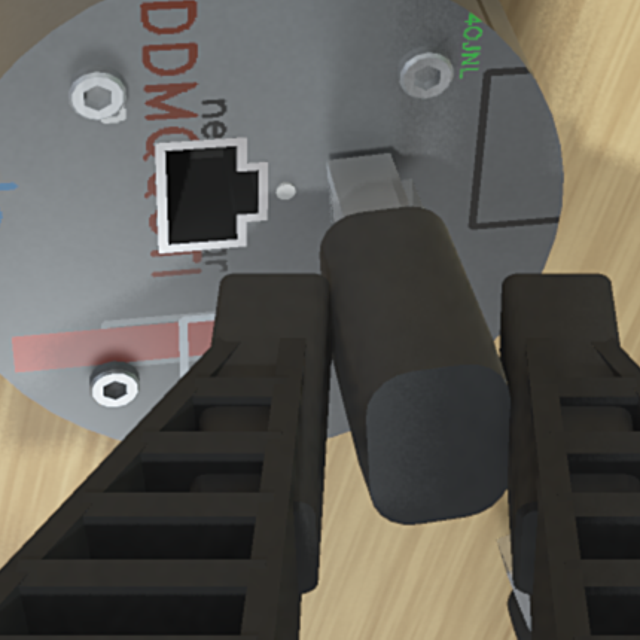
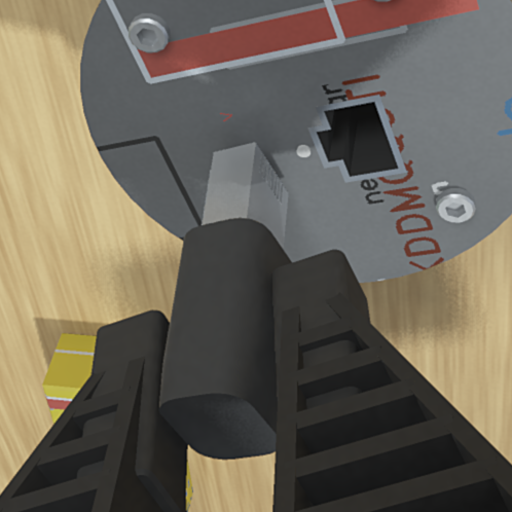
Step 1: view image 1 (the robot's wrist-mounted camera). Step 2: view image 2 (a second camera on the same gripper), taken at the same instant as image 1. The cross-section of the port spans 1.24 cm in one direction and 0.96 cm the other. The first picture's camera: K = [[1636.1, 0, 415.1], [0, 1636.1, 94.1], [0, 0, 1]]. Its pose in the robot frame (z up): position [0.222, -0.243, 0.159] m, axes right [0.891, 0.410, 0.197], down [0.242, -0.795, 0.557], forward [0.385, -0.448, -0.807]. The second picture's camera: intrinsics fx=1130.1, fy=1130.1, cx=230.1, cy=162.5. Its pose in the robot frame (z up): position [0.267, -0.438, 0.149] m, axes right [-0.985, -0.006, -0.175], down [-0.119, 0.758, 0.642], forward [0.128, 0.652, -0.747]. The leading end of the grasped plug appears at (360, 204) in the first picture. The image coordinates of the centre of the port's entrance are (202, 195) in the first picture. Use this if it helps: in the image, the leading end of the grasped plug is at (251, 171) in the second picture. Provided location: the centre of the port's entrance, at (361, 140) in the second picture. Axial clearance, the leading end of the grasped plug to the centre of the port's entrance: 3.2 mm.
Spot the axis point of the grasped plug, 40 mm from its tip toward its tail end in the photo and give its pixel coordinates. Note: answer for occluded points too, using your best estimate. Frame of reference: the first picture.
(437, 438)
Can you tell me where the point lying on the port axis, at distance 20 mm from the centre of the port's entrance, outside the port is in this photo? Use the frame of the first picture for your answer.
(221, 325)
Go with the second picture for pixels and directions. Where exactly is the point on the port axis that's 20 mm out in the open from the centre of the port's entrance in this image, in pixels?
(348, 237)
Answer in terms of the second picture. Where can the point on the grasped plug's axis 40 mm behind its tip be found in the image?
(221, 420)
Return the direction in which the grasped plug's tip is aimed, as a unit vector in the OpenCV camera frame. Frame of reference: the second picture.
[0.10, -0.75, 0.66]
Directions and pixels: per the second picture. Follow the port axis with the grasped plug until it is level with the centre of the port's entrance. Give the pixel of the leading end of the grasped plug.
(255, 157)
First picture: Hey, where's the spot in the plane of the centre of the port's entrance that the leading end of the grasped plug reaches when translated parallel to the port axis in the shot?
(355, 186)
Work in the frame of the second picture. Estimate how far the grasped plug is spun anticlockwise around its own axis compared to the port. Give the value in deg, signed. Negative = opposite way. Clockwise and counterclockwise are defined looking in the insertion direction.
3.5
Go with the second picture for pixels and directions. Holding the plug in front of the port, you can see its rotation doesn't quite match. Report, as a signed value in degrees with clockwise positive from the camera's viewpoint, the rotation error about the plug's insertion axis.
-3.5 degrees
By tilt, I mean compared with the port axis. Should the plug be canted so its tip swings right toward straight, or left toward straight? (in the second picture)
Right
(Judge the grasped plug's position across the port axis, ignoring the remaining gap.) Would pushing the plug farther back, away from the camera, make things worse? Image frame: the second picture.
Yes
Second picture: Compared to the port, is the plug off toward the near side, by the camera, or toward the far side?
Toward the far side, 7.1 mm.
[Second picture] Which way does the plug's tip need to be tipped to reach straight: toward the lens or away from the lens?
Away from the lens, by 7.6°.
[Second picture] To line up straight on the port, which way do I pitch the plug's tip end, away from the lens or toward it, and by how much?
Away from the lens, 7.6°
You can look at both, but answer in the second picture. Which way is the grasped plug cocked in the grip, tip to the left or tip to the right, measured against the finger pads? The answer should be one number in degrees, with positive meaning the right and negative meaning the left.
10.8
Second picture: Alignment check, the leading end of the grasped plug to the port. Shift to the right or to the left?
right
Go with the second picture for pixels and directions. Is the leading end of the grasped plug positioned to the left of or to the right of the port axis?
left
